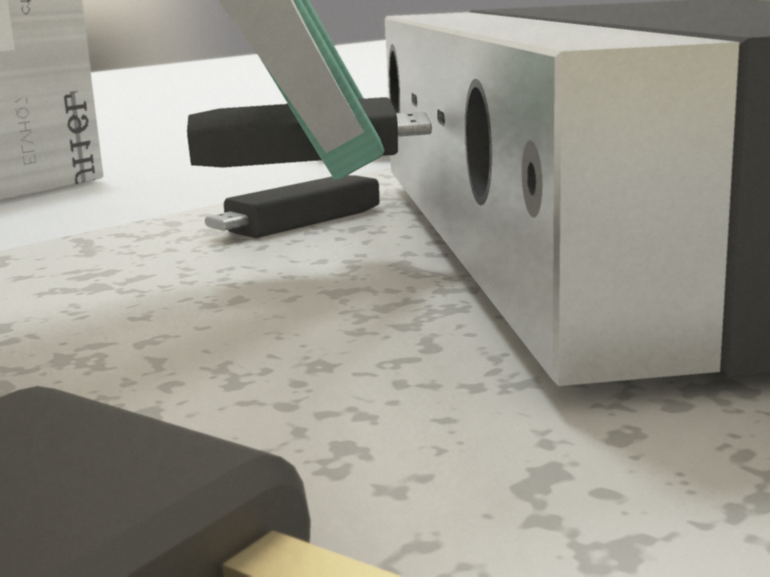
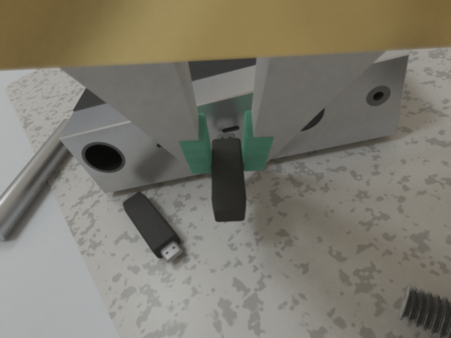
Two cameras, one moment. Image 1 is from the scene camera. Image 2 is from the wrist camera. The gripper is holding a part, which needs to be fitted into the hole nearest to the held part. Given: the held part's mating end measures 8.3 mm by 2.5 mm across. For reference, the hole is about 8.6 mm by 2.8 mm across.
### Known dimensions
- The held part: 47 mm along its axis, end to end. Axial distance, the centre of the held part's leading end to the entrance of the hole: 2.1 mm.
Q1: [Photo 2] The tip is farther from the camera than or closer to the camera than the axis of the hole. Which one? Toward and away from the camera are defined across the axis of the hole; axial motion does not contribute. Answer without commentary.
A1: Farther

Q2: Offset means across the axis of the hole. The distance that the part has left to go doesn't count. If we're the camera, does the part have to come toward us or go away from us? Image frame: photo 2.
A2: toward us

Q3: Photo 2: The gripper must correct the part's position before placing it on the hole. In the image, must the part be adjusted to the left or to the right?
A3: To the right

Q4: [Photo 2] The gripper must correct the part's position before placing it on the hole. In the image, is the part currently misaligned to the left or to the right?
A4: To the left

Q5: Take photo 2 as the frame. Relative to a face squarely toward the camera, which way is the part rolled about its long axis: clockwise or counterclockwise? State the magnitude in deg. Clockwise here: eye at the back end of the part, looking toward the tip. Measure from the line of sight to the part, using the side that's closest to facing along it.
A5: 0°

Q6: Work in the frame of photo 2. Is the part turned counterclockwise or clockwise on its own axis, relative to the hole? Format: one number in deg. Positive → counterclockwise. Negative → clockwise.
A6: -13

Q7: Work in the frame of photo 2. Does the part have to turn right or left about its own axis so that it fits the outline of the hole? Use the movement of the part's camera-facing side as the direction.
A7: Left
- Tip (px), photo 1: x=428, y=122
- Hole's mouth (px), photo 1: x=440, y=117
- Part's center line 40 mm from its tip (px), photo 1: x=224, y=137
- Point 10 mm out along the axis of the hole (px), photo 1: x=390, y=120
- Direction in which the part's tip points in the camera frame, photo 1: [0.99, -0.09, 0.11]
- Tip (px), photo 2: x=226, y=135
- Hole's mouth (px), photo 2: x=230, y=129
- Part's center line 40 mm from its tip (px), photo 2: x=229, y=201
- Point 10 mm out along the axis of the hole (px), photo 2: x=231, y=142
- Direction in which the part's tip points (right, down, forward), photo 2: [-0.03, -0.71, 0.70]
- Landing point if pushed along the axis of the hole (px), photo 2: x=225, y=132
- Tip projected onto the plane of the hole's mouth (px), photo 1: x=438, y=122

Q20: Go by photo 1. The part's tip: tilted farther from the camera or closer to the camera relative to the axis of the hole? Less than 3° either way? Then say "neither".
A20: neither
